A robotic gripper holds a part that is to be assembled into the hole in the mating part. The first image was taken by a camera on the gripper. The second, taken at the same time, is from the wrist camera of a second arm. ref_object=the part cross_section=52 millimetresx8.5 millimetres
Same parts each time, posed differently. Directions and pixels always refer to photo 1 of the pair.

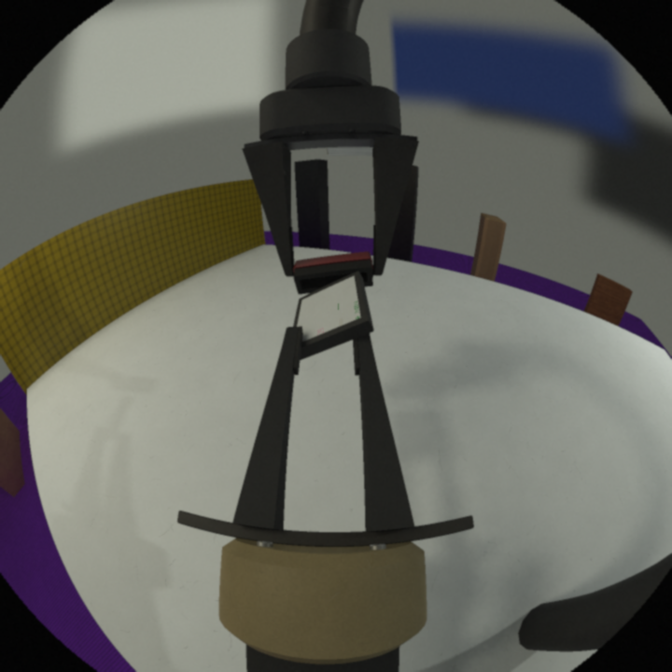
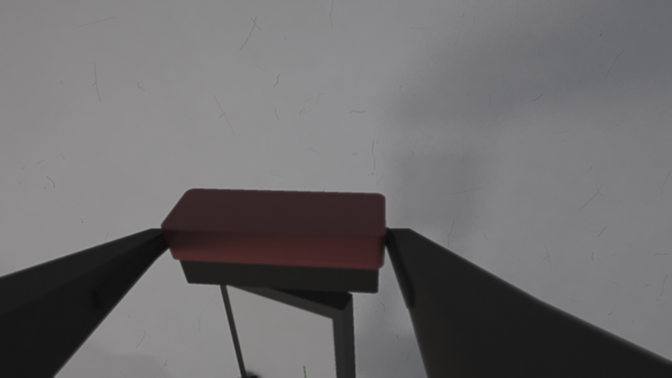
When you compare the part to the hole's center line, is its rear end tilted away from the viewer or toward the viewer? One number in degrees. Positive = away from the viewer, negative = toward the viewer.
-7
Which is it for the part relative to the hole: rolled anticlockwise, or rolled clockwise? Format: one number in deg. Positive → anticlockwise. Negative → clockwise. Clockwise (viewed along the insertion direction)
19
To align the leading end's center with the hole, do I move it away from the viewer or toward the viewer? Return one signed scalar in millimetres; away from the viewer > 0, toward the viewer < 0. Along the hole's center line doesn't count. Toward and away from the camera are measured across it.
-2
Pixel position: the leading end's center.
(330, 289)
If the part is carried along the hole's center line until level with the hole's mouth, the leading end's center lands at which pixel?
(330, 283)
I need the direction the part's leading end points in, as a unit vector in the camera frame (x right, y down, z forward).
[0.00, -0.64, 0.76]

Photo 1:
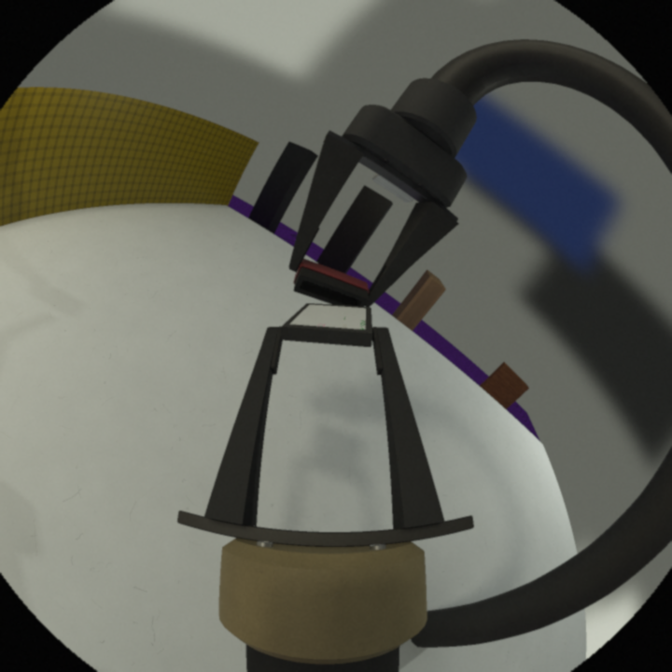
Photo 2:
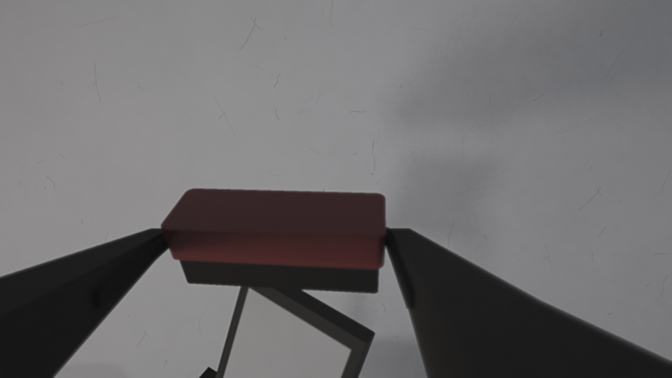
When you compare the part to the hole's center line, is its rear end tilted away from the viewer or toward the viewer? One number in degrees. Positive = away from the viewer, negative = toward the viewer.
-27
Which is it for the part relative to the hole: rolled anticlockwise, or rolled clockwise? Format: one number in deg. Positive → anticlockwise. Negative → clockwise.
24
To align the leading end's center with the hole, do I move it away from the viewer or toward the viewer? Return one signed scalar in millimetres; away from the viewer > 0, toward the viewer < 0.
-3
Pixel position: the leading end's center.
(338, 310)
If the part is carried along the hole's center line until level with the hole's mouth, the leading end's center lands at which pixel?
(337, 297)
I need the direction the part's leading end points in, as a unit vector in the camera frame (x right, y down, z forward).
[0.13, -0.35, 0.93]

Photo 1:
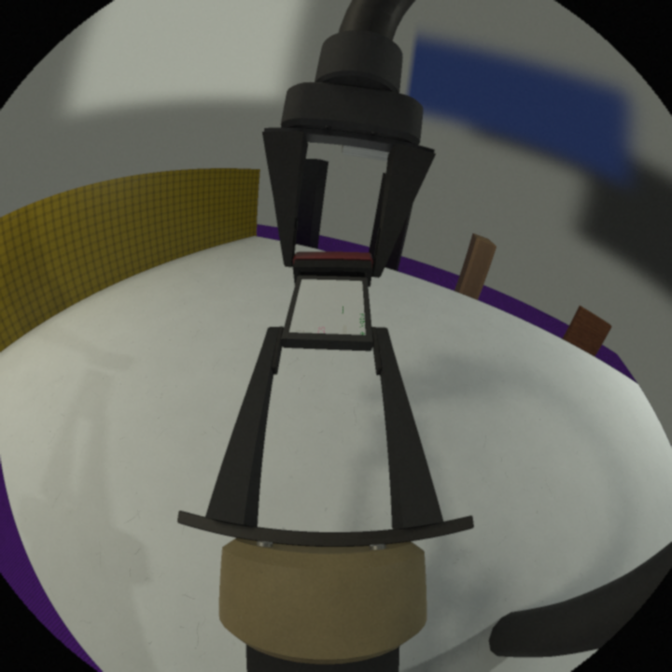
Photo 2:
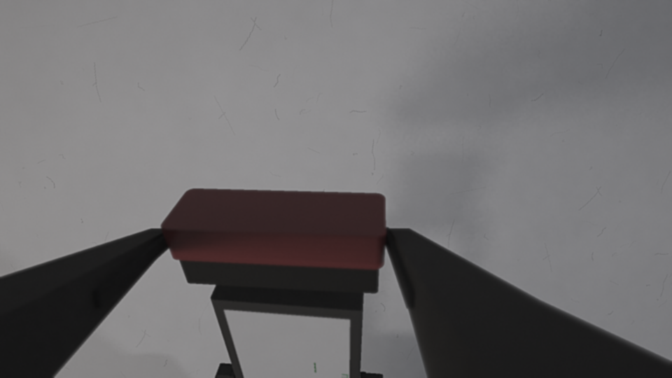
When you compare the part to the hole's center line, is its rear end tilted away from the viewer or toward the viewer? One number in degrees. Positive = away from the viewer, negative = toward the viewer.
2
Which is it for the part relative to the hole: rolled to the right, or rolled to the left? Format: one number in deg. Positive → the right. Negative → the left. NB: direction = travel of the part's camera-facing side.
0
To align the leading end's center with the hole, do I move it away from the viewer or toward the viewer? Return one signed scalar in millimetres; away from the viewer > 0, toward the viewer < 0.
3
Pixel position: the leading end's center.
(332, 280)
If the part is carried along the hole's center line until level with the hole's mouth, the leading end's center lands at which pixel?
(332, 273)
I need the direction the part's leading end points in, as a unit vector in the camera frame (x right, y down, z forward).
[0.04, -0.75, 0.66]
